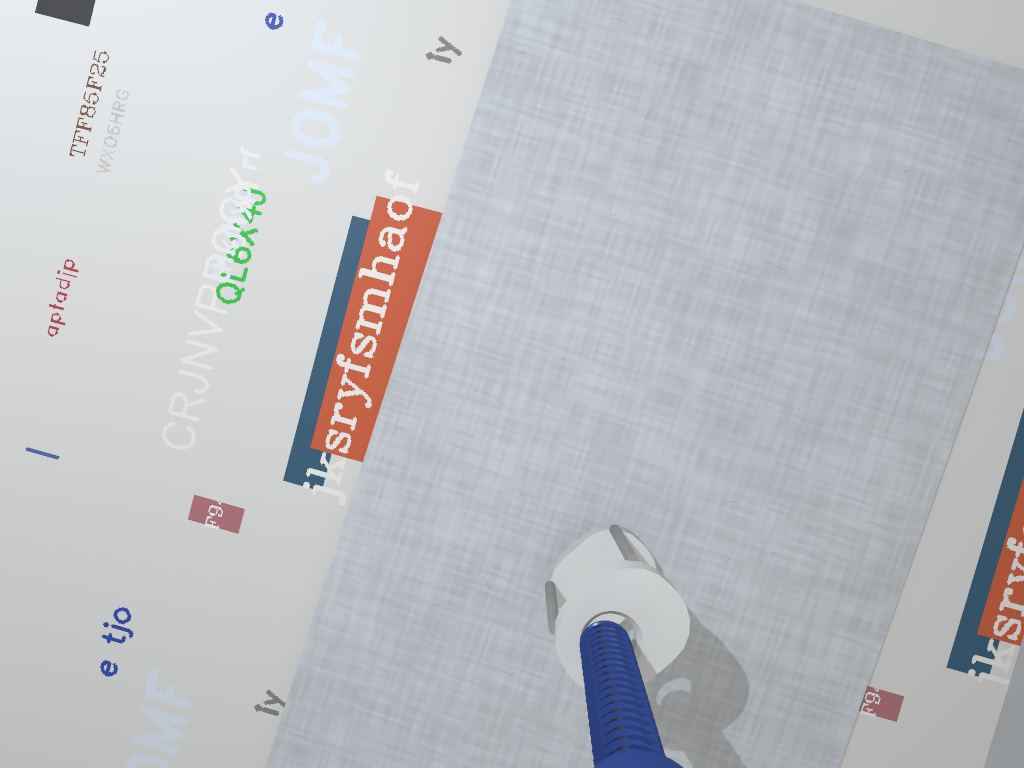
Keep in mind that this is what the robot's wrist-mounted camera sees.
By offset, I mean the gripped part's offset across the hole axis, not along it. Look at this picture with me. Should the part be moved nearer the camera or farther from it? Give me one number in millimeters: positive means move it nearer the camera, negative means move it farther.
-1 mm

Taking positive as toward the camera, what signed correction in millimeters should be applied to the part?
-1 mm

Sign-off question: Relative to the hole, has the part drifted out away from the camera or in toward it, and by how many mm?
In toward the camera, 1 mm

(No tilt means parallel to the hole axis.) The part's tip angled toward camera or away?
toward

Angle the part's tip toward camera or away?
away

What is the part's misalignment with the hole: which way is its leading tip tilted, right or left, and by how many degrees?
Right, 3 degrees

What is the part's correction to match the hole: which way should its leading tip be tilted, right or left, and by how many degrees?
Left, 3 degrees

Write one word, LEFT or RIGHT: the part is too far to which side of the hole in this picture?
LEFT

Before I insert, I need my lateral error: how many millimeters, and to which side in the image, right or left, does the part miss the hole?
2 mm, left

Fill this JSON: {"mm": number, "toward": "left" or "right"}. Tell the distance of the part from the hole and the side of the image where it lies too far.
{"mm": 2, "toward": "left"}
